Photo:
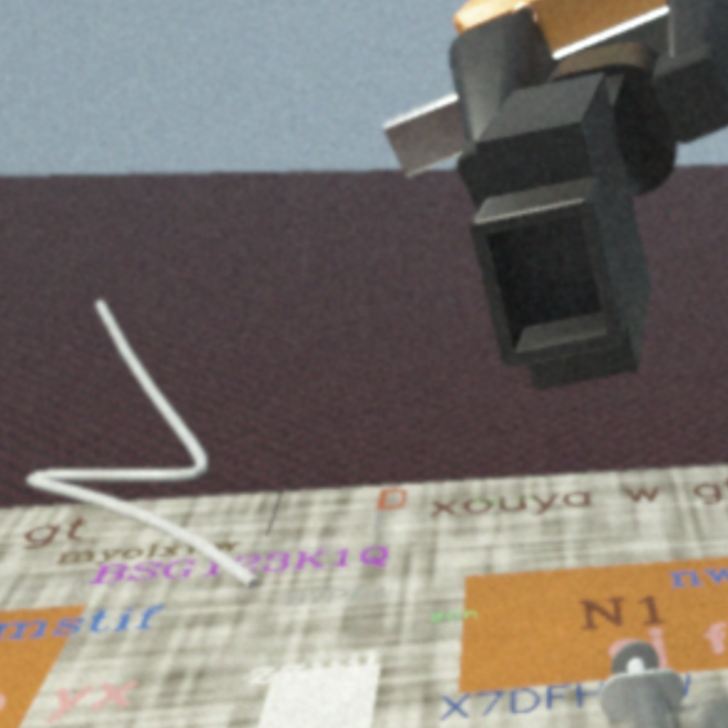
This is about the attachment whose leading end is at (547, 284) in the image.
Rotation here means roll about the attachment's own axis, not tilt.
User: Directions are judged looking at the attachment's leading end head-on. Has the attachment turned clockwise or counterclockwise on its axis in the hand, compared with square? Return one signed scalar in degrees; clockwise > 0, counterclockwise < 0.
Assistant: 11
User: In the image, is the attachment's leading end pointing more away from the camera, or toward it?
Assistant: toward
